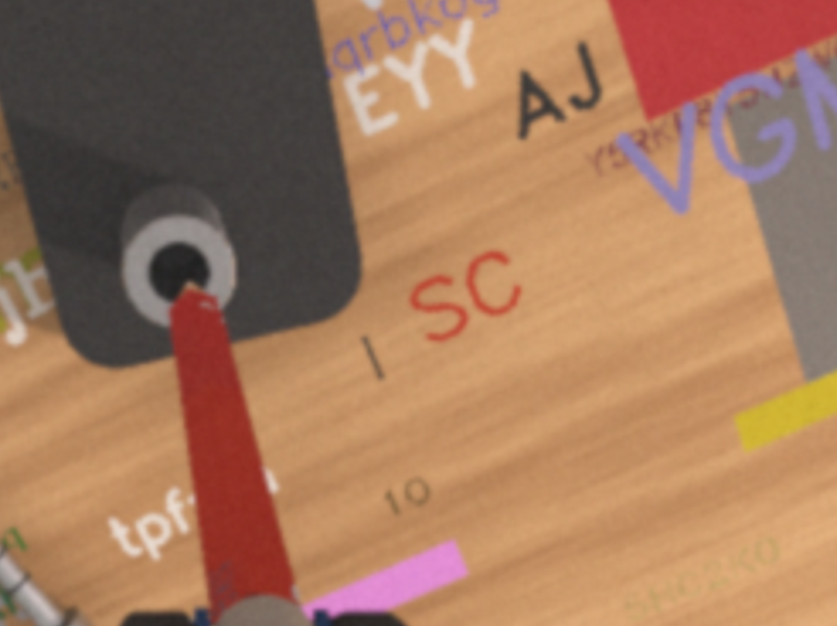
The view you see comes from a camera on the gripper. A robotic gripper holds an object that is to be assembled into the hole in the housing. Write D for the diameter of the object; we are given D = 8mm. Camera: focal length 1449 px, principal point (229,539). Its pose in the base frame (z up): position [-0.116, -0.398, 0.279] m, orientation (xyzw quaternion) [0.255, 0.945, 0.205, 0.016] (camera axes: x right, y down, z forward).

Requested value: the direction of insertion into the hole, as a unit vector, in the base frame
[0.00, 0.00, -1.00]
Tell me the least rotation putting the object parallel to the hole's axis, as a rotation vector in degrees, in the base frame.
[0, 0, 0]
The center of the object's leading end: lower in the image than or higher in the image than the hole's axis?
Higher
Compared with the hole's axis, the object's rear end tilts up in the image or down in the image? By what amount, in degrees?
0 deg
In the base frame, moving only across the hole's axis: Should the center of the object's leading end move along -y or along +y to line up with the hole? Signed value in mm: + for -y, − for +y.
-2.7
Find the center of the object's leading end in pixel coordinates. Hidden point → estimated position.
(189,284)
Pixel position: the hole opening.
(179,273)
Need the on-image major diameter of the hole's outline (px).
63
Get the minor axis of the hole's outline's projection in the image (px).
62
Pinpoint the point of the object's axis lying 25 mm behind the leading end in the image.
(198,329)
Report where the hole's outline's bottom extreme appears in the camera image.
(179,304)
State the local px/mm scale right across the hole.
6.1
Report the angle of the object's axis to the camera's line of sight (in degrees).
14
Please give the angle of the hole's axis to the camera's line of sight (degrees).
13
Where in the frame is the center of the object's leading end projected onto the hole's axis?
(185,308)
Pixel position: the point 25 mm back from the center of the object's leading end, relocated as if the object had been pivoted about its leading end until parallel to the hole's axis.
(198,329)
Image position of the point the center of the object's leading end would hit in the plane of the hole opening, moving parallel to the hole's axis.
(182,251)
